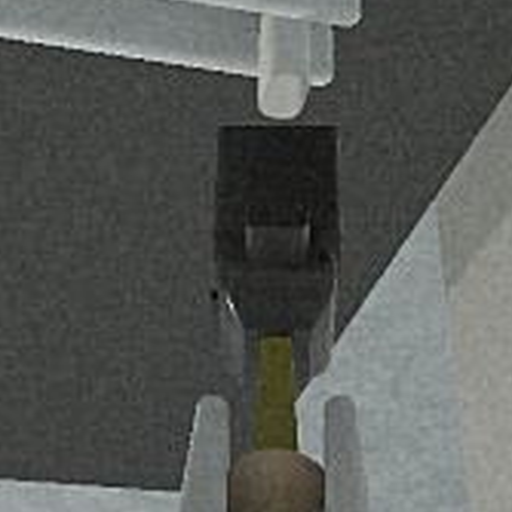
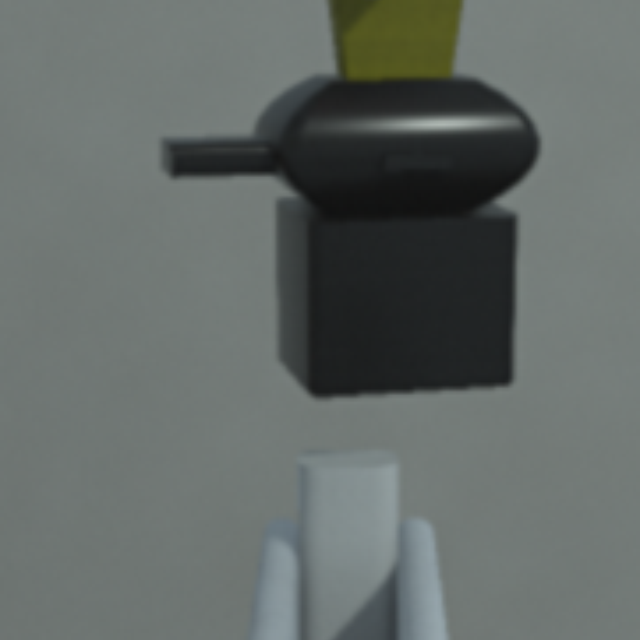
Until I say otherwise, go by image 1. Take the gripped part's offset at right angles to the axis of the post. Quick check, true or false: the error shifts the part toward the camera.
False
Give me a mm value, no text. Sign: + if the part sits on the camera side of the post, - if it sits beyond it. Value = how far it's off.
-3.4
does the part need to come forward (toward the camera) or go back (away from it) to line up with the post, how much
forward, 3.4 mm
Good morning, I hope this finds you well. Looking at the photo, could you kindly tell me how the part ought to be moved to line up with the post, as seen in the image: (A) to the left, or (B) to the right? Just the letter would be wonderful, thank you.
B
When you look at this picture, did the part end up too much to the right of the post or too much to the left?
left
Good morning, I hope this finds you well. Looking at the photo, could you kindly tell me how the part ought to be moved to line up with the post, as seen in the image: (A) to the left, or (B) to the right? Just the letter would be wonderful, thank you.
B
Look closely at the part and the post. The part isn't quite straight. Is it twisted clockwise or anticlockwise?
anticlockwise
